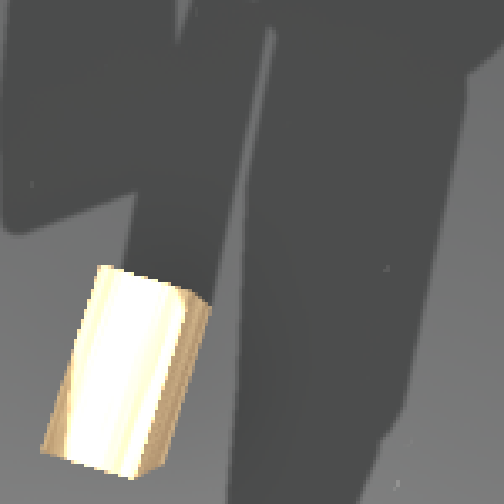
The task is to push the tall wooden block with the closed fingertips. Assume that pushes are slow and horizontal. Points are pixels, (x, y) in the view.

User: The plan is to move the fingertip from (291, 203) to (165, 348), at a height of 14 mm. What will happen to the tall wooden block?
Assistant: It slides along with almost no turn.
